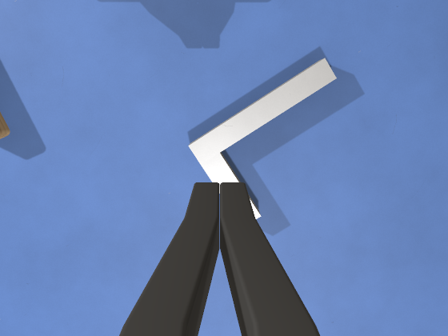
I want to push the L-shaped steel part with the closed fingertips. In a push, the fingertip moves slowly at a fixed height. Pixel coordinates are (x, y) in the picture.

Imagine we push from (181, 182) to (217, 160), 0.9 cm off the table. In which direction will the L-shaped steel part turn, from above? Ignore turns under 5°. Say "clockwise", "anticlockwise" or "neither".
neither

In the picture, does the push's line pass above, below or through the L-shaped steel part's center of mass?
Through it

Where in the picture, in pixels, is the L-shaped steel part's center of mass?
(250, 138)

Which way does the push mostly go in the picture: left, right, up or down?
right
